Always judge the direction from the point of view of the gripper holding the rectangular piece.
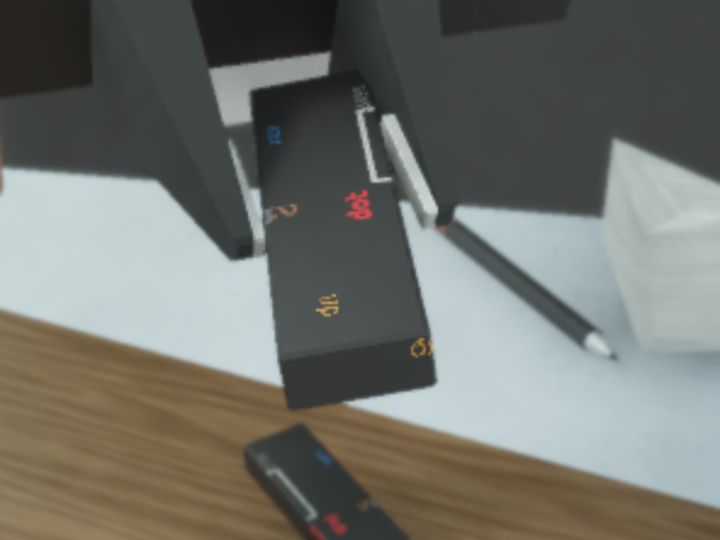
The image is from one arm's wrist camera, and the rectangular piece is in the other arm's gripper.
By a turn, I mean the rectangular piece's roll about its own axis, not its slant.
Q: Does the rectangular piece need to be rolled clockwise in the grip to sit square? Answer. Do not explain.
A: No
